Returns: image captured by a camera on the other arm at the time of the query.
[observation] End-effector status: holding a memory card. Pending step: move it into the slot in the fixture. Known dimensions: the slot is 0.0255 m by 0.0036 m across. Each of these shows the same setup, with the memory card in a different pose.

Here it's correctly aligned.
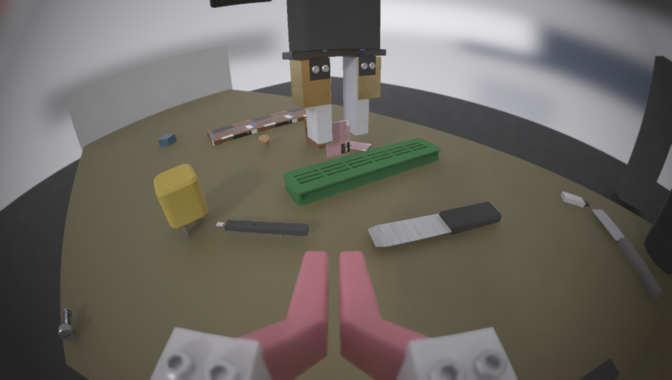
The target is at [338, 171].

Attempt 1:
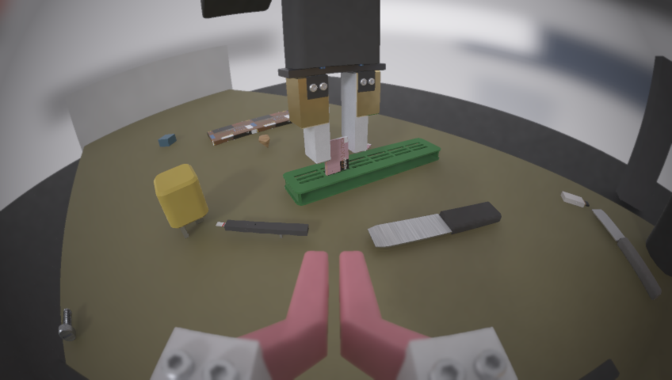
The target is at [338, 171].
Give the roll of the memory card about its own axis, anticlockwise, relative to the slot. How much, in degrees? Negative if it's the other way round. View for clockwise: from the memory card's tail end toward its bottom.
+1.1

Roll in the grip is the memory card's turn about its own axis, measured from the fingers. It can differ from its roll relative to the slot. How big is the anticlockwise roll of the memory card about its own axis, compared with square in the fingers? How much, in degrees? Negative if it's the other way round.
0.0

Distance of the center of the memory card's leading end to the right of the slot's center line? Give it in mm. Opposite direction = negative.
-1.1
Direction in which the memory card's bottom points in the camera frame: [0.06, 0.83, 0.55]
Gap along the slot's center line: 6.8 mm

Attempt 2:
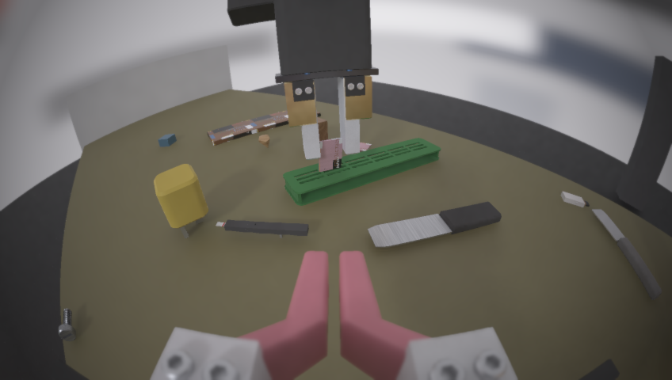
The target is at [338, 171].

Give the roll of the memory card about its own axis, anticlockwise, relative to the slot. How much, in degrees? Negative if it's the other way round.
-2.0

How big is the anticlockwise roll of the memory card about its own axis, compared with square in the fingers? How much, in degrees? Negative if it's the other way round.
+15.9

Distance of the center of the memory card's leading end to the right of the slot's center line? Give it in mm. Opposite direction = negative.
-8.5
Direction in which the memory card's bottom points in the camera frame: [-0.04, 0.81, 0.59]
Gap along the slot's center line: 1.0 mm

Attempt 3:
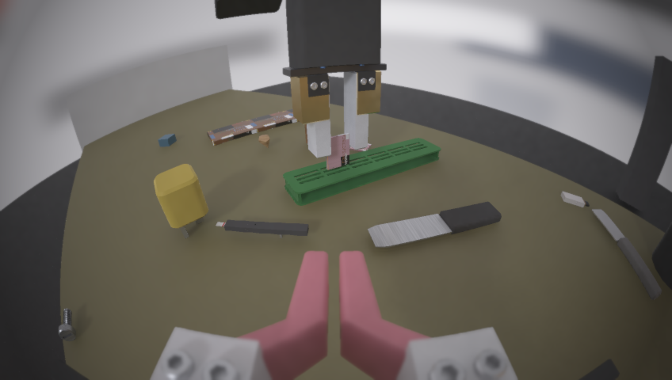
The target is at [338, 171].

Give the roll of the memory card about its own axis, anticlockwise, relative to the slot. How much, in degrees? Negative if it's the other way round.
0.0

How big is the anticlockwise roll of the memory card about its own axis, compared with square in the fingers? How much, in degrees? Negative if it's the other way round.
+3.6

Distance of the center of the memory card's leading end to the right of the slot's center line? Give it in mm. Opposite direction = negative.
-0.4
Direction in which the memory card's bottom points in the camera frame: [0.02, 0.82, 0.57]
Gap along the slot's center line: 5.9 mm

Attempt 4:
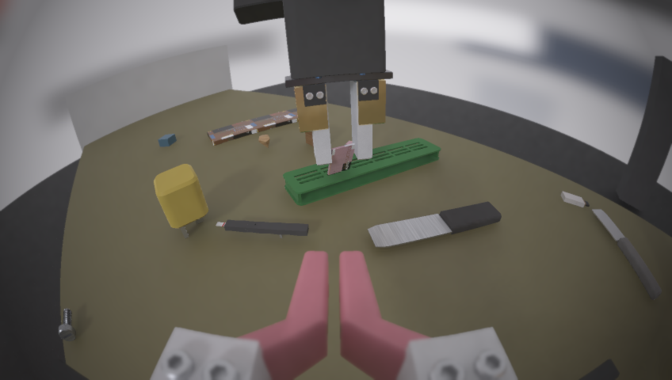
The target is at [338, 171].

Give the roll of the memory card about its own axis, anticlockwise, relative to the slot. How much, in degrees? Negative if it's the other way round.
+0.4

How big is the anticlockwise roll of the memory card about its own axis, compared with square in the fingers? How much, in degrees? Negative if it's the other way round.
+18.3

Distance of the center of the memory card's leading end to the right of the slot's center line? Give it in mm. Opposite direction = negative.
+0.1
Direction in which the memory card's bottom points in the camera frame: [-0.13, 0.63, 0.77]
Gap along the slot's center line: 0.4 mm

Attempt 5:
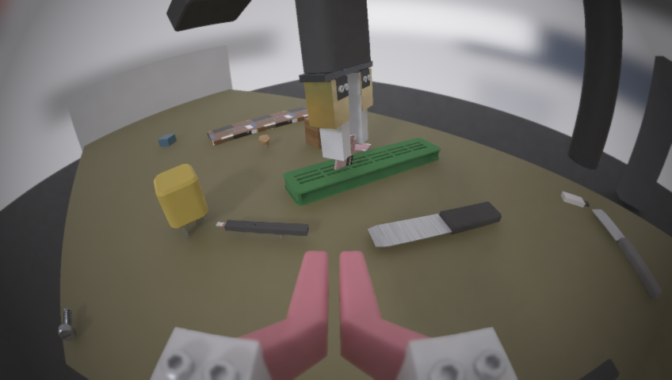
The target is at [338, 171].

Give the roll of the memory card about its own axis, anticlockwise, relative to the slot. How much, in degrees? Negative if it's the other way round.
+17.2

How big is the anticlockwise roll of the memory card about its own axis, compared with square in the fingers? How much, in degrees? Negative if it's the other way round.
-13.7

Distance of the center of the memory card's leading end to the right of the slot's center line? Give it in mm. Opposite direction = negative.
+4.6
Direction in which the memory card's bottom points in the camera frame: [-0.13, 0.83, 0.54]
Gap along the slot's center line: 4.2 mm

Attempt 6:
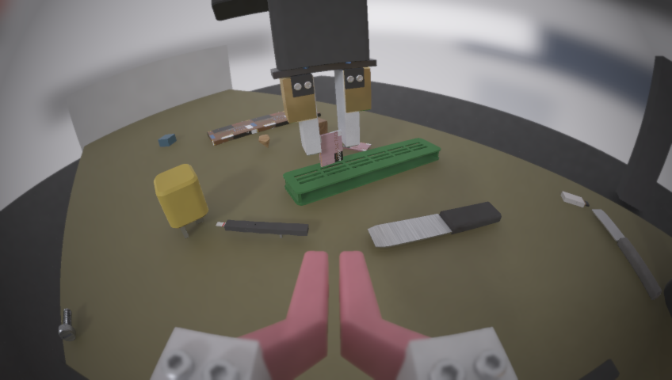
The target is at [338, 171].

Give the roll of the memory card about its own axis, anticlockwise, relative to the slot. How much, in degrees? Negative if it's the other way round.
-0.6

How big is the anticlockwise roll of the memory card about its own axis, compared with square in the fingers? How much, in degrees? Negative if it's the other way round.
+11.0

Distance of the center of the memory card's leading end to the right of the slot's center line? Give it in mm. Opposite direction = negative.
-6.2
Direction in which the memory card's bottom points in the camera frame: [0.07, 0.79, 0.61]
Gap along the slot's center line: 7.8 mm

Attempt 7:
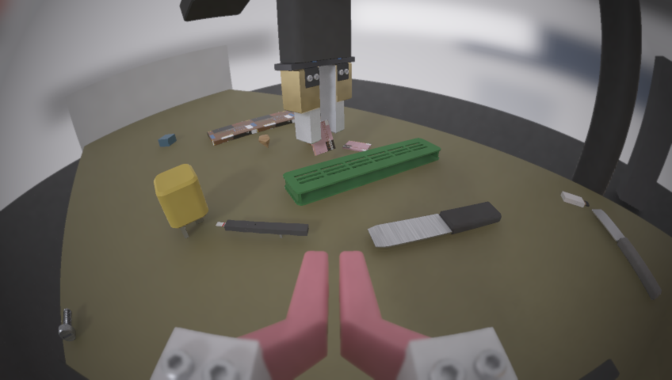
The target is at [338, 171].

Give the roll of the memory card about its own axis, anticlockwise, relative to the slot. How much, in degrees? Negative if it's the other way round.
-0.7

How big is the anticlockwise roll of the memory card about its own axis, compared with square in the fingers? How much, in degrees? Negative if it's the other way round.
-20.8

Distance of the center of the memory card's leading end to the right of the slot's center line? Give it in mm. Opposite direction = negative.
-12.8
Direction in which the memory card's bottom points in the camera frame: [0.26, 0.90, 0.35]
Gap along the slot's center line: 9.5 mm
